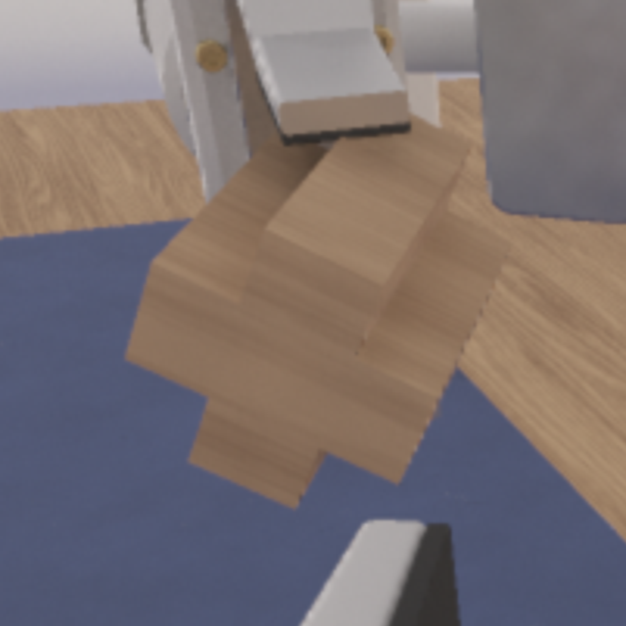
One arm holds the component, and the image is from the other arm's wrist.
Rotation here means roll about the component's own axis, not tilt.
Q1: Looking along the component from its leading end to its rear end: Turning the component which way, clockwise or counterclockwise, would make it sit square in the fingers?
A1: counterclockwise

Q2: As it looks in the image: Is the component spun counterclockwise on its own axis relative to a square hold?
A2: no

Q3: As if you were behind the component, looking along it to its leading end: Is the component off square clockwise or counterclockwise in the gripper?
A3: counterclockwise
